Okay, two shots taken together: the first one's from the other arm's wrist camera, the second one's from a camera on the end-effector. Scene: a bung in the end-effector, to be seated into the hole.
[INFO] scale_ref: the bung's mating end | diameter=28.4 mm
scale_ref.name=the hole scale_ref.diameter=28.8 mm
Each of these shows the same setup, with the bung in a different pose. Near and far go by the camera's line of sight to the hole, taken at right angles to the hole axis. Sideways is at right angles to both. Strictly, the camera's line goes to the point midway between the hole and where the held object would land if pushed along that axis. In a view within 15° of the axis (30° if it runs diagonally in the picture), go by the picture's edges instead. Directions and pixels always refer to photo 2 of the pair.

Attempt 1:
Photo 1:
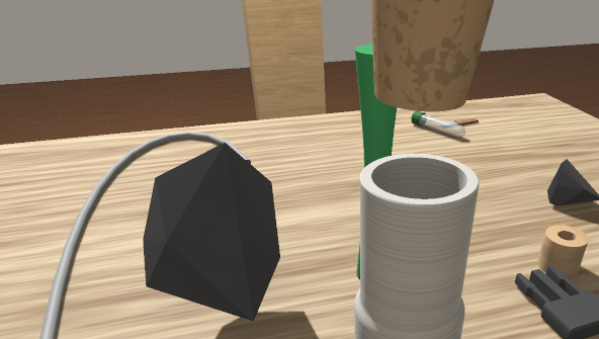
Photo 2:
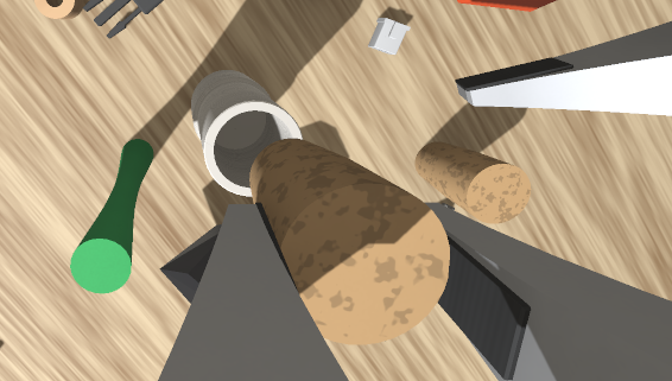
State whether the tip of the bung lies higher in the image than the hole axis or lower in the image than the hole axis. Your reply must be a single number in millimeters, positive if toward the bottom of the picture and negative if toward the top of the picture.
0.2

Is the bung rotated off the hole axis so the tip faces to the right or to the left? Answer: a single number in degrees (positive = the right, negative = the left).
0.4

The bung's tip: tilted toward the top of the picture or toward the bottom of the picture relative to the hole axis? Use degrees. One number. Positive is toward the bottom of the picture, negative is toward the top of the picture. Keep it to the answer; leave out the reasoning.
2.8
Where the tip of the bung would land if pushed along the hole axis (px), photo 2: (269, 150)

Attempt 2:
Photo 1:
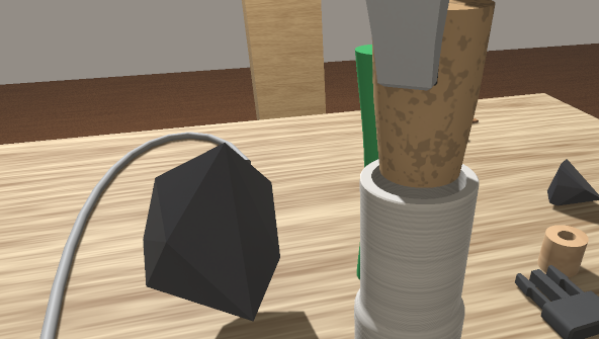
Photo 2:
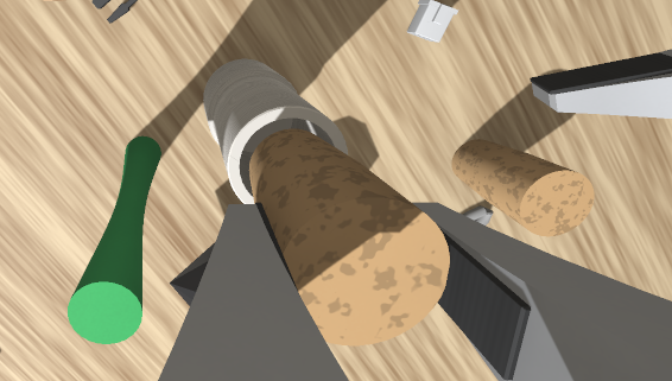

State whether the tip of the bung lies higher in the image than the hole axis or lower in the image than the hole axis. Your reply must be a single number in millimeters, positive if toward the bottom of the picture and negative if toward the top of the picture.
0.0

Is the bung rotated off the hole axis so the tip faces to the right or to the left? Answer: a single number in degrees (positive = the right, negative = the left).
0.0

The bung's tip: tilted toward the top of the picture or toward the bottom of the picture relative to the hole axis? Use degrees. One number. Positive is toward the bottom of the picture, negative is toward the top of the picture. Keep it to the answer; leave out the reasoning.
0.0
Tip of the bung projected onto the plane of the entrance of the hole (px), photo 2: (288, 164)

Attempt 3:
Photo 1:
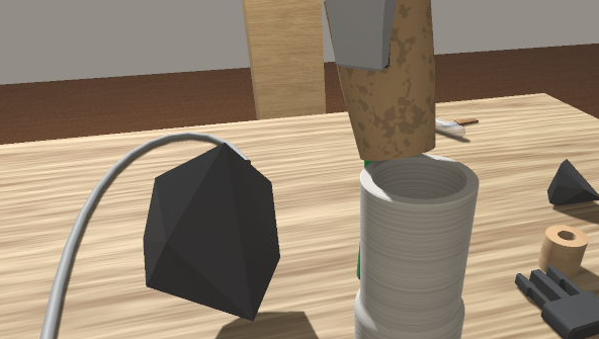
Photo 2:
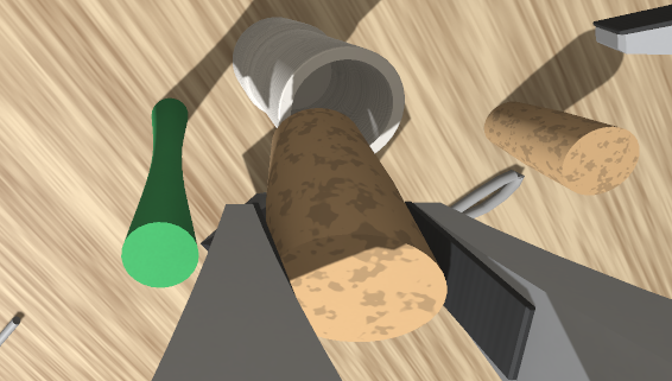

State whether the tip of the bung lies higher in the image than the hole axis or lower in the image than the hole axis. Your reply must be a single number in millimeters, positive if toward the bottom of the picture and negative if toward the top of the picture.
9.1

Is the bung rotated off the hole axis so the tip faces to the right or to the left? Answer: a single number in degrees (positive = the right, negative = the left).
9.5

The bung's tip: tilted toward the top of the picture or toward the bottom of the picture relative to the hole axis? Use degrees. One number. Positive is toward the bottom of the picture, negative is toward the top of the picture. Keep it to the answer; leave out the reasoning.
-13.3
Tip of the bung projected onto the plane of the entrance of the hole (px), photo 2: (311, 139)

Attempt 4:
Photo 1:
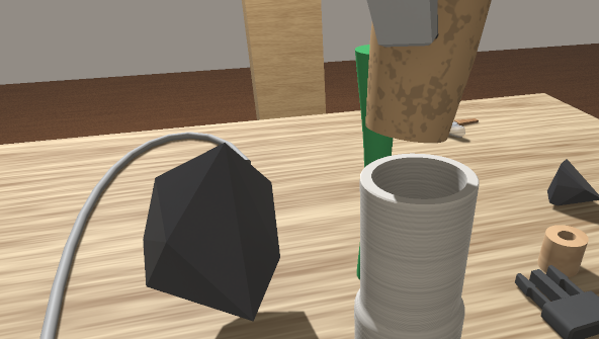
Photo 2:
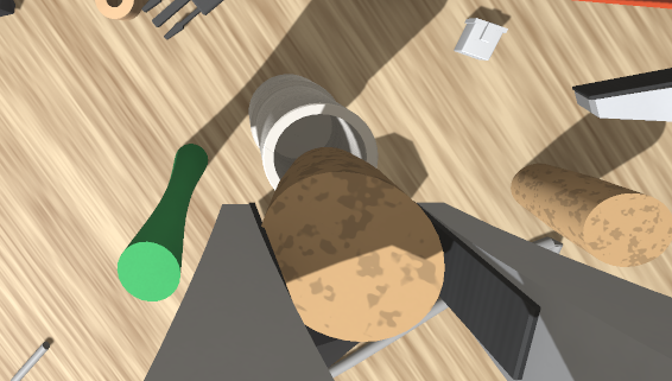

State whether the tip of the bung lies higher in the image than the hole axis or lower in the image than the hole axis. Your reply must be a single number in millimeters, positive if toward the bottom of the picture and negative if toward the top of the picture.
4.7

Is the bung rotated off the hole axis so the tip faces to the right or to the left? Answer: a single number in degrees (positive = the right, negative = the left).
9.5

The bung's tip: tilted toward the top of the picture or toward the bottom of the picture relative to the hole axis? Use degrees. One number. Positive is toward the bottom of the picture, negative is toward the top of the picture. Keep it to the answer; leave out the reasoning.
5.8
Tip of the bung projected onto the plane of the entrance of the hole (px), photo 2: (318, 172)

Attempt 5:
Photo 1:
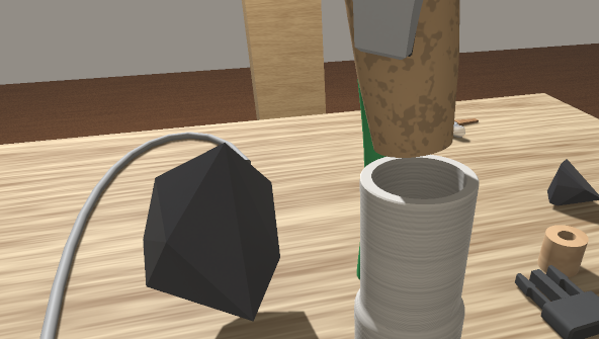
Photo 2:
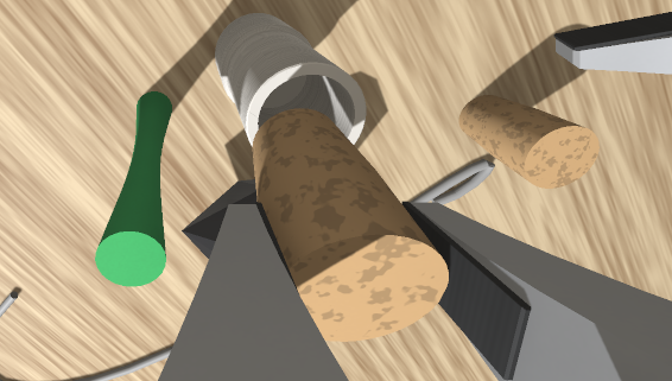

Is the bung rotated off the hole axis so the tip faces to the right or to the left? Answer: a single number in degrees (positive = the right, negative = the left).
5.3

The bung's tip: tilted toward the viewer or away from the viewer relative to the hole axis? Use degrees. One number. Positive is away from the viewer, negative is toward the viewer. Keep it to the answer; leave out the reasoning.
-6.2
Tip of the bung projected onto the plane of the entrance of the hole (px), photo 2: (287, 132)
